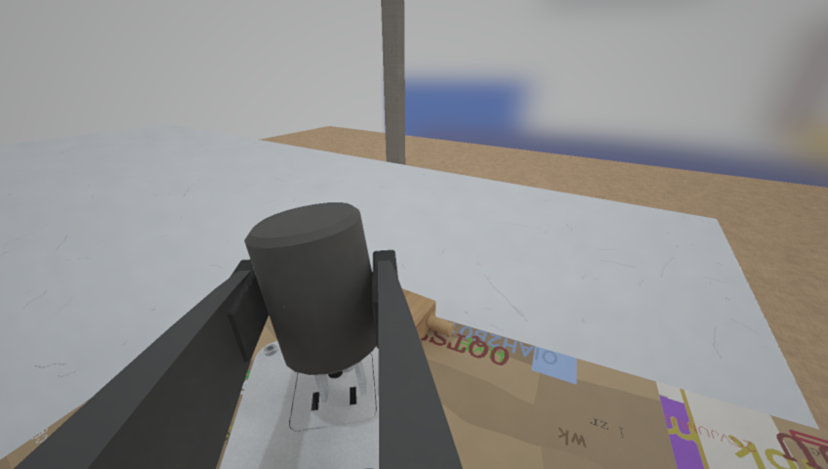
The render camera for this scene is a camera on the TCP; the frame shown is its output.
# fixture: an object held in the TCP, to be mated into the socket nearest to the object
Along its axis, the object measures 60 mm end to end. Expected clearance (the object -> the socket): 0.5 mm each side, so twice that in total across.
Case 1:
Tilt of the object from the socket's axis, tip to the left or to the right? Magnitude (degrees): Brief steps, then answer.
Tip at [346, 380]
50 mm back along its center line: [312, 249]
If it were straight, that would be at [331, 257]
The difference has a component of 17.8 px to the left
At about 3.6 px/mm, that's 17.8 / 3.6 = 4.9 mm
Its top leans asin(4.9 / 50) = 6° that way, so its tip points to the right
Answer: right, 6°
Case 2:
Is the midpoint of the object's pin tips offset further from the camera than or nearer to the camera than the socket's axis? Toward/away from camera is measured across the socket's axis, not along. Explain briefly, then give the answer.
Tip at [346, 380], socket at [335, 385]
Gap along the axis ≈ 4.8 mm
Pushed straight in, it lands at [348, 390]
Its miss has a component of 7.6 px nearer to the camera
Scale that way ≈ 2.34 px/mm
Offset = 7.6 / 2.34 = 3.2 mm
Answer: nearer
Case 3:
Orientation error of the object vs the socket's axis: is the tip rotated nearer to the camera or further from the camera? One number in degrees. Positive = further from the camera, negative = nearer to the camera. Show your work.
Tip at [346, 380]
50 mm back along its center line: [312, 249]
If it were straight, that would be at [331, 257]
The difference has a component of 13.1 px further from the camera
At about 1.69 px/mm, that's 13.1 / 1.69 = 7.8 mm
Its top leans asin(7.8 / 50) = 9° that way, so its tip points nearer to the camera
Answer: -9
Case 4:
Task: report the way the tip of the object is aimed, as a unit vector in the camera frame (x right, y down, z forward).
[0.13, 0.93, 0.34]
